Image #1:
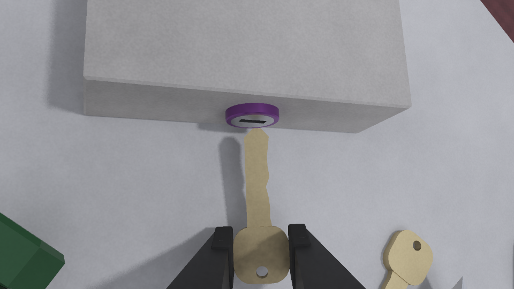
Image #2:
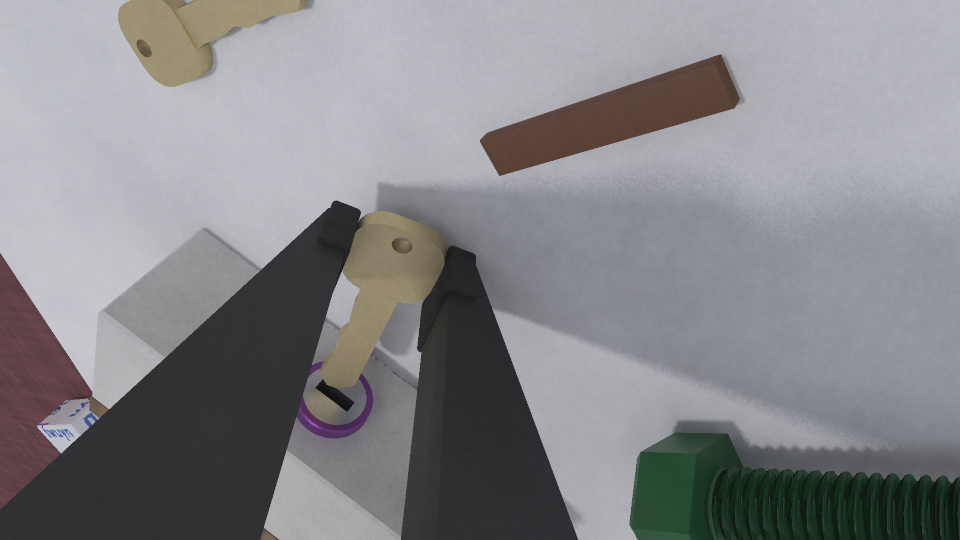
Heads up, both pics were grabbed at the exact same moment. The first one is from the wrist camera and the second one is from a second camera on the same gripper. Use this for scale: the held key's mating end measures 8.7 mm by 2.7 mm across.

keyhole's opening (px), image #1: [252, 121]
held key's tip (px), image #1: [256, 128]
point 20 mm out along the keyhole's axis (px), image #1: [254, 179]
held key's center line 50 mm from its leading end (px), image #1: [262, 277]
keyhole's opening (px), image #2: [335, 395]
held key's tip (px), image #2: [334, 382]
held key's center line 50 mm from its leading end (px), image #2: [407, 231]
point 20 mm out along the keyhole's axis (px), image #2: [357, 353]
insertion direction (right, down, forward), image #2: [-0.37, 0.55, 0.75]
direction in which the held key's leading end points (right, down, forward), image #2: [-0.39, 0.66, 0.64]
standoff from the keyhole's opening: 2.1 mm
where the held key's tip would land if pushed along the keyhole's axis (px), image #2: [331, 386]
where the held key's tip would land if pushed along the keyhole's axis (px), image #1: [256, 122]
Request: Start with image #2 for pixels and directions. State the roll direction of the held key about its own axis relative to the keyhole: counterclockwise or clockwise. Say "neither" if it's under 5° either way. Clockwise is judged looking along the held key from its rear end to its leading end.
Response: counterclockwise
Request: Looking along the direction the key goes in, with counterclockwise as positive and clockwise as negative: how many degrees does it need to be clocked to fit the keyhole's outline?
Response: -20.3°
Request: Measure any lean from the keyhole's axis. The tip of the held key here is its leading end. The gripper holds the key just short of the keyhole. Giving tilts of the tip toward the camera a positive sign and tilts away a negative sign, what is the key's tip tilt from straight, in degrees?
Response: +9.0°
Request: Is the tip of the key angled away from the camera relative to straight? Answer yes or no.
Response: no
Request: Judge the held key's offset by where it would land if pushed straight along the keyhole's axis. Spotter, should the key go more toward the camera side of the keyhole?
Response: Yes
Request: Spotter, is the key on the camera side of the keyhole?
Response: No
